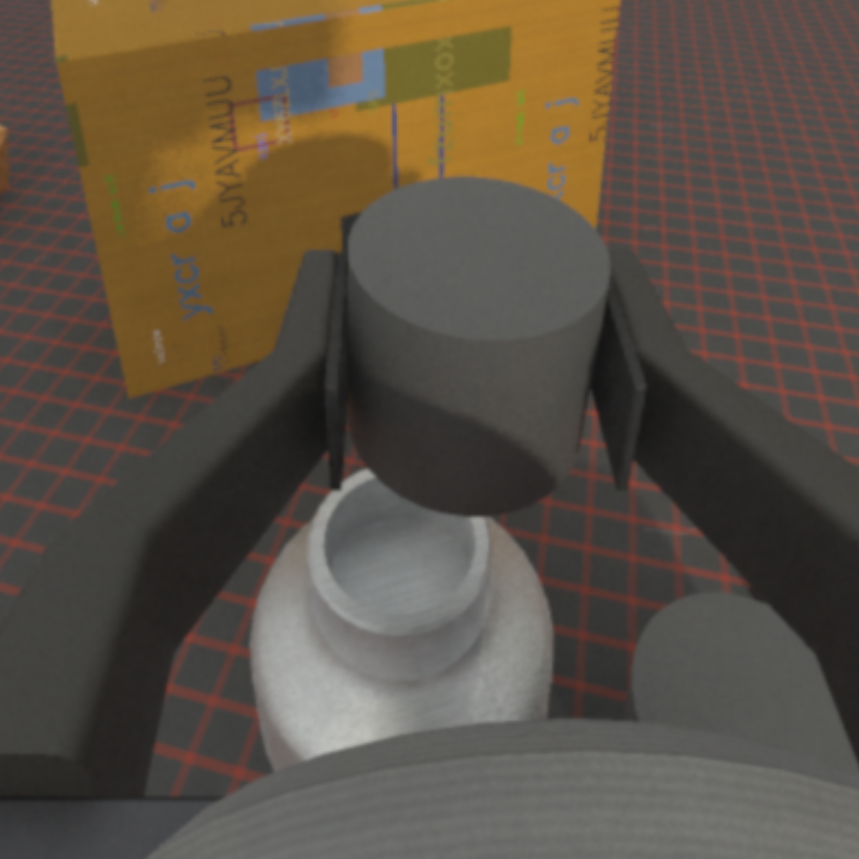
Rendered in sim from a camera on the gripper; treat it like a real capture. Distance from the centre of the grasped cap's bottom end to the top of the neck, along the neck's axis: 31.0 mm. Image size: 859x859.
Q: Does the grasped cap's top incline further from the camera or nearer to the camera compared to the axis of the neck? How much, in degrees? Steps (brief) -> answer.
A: If it were straight, the grasped cap would be seen about 42° from end-on
It's seen about 43° from end-on
Its top leans 43 - 42 = 1° further from the camera, so its bottom points nearer to the camera
Answer: further, 1 degree
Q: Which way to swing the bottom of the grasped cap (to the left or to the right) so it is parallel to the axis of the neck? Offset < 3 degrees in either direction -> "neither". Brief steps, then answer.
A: Bottom at (463, 413)
30 mm back along its center line: (477, 250)
If it were straight, that would be at (467, 250)
The difference has a component of 10.1 px to the right
At about 7.53 px/mm, that's 10.1 / 7.53 = 1.3 mm
Its top leans asin(1.3 / 30) = 2° that way, so its bottom points to the left
Answer: neither
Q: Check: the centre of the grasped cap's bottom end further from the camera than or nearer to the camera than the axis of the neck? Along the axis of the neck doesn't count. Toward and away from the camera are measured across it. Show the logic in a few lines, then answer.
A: Bottom at (463, 413), neck at (399, 538)
Gap along the axis ≈ 31.0 mm
Pushed straight on, it lands at (460, 549)
Its miss has a component of 10.3 px nearer to the camera
Scale that way ≈ 5.61 px/mm
Offset = 10.3 / 5.61 = 1.8 mm
Answer: nearer
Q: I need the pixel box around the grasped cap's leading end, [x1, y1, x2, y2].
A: [348, 332, 580, 517]
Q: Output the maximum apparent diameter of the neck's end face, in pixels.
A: 178 px
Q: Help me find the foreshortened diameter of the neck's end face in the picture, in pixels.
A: 164 px
